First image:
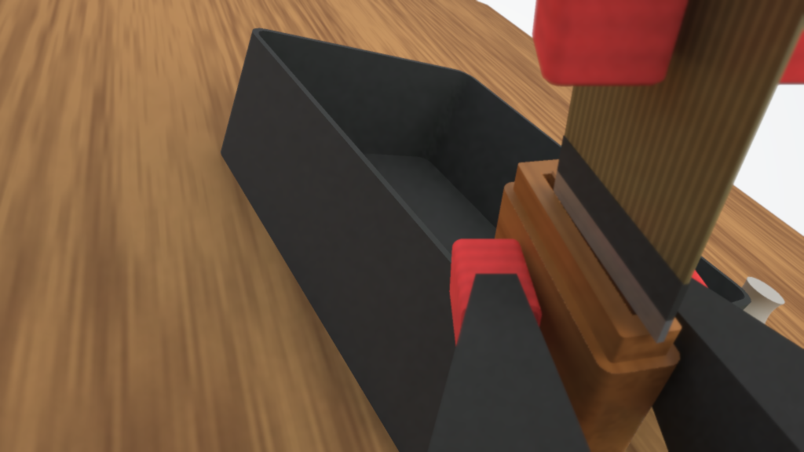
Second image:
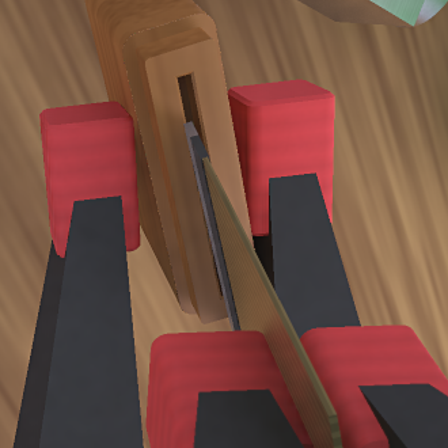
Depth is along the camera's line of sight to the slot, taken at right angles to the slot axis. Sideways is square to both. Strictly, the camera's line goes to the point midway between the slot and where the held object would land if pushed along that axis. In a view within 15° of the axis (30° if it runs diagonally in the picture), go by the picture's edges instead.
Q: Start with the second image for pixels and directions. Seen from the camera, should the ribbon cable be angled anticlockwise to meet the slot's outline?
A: No

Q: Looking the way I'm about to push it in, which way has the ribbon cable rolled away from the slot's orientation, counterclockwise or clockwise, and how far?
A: Counterclockwise, 2°.

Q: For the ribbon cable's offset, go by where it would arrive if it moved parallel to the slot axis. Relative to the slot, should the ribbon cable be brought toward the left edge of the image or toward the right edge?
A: It should be brought toward the left edge.

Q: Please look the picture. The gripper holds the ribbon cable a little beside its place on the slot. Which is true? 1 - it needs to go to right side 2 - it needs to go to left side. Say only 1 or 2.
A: 2

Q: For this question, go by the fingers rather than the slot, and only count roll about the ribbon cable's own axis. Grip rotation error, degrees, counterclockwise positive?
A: +16°

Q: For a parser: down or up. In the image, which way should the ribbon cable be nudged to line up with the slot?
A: up

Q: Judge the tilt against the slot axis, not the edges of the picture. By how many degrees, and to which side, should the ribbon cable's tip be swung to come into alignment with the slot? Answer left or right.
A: 4 degrees, left

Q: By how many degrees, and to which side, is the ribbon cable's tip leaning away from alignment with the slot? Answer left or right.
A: 4 degrees, right

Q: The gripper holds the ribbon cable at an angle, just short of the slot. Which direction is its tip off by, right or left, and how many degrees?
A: Right, 4 degrees

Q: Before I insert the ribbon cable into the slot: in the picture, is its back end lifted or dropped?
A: Dropped

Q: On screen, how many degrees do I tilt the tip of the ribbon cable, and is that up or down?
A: 2°, down
